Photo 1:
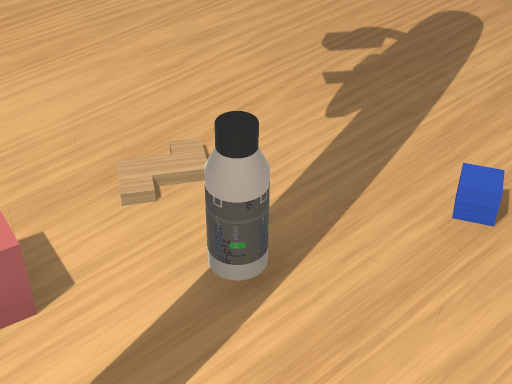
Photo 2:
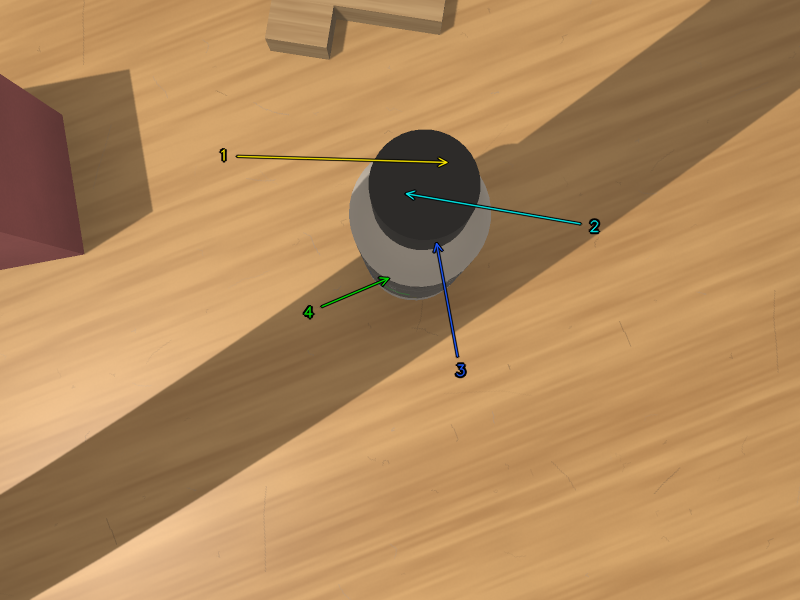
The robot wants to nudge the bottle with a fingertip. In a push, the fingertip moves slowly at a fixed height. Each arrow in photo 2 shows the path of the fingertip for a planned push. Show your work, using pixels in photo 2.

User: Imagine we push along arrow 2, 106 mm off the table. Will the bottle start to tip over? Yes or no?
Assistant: Center of mass: [417, 230]
Path: [580, 223] to [406, 193]
The push is 106 mm up, and the edge of the base is 22 mm past the center of mass.
Tipping takes table friction over about 0.2, and most tables have more.
Answer: Yes
